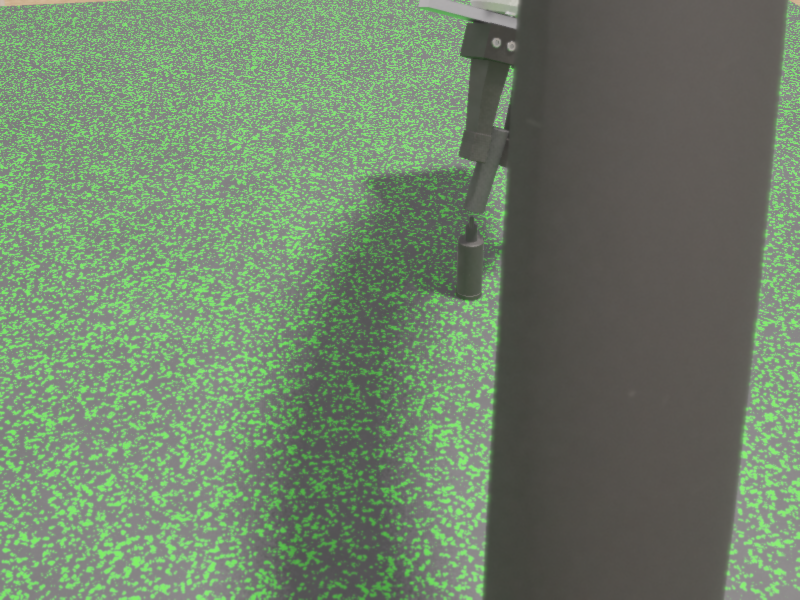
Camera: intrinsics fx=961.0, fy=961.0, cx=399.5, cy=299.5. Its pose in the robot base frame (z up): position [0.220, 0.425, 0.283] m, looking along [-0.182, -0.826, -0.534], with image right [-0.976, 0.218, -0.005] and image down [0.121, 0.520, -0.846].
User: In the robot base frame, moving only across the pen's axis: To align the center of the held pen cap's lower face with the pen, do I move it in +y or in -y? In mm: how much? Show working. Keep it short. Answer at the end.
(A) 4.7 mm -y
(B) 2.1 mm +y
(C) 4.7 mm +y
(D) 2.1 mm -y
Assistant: Move right ≈ -0.7 mm, along [-0.95, 0.30, 0.00]
Move away from the camera ≈ 2.0 mm, along [-0.30, -0.95, 0.00]
y: -0.7 × 0.3 + 2.0 × -0.95 = -2.1 mm
Final answer: D
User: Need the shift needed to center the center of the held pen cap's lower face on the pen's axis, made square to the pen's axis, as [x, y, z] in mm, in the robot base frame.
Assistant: [0.1, -2.1, 0.0]
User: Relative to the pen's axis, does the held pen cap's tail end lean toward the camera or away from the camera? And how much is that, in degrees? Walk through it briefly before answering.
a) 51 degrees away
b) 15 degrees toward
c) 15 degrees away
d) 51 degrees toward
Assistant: If it were straight, the held pen cap would be seen about 63° from end-on
It's seen about 78° from end-on
Its tail end leans 78 - 63 = 15° away from the camera, so its bottom points toward the camera
Final answer: c
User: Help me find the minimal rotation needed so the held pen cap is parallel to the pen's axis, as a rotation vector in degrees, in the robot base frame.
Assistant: [-9, 18, 0]
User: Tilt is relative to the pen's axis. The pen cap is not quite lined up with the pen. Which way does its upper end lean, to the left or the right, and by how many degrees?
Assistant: To the right, 14°
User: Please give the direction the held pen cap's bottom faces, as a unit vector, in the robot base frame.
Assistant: [0.31, 0.15, -0.94]
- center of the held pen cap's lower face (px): (473,210)
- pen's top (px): (471,217)
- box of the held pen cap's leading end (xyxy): [463, 206, 483, 213]
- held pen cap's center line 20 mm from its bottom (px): (484,173)
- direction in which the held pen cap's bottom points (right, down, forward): [-0.26, 0.91, 0.32]
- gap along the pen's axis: 5.4 mm
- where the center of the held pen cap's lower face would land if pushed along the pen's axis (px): (473,219)
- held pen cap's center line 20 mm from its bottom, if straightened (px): (474,175)
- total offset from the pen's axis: 2.1 mm
